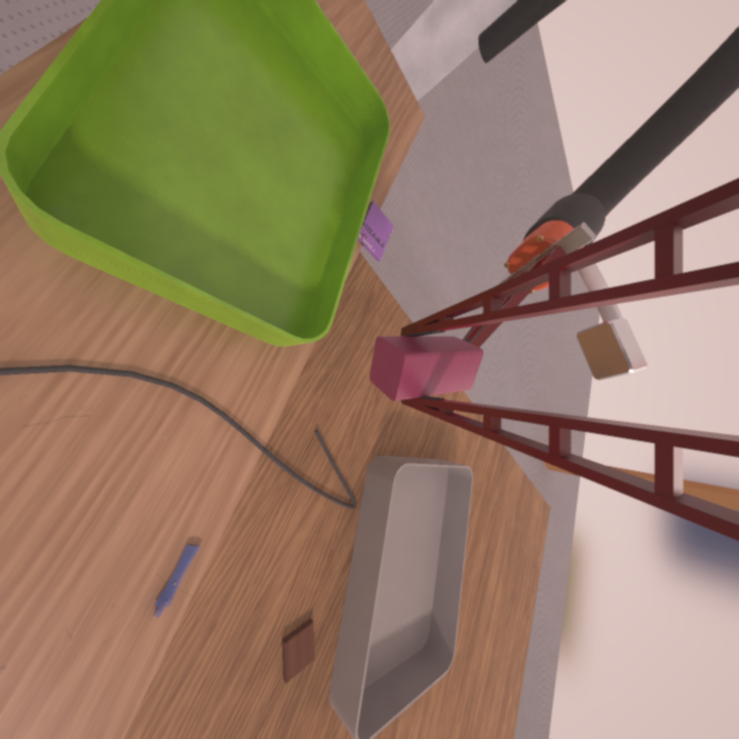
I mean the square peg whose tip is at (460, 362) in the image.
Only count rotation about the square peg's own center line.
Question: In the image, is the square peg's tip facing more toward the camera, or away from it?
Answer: away
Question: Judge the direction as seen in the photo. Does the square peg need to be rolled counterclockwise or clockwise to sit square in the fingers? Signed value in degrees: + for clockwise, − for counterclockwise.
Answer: -24
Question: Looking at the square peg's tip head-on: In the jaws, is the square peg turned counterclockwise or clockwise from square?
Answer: counterclockwise
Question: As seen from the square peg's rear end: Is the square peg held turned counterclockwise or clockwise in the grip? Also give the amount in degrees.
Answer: 24° clockwise
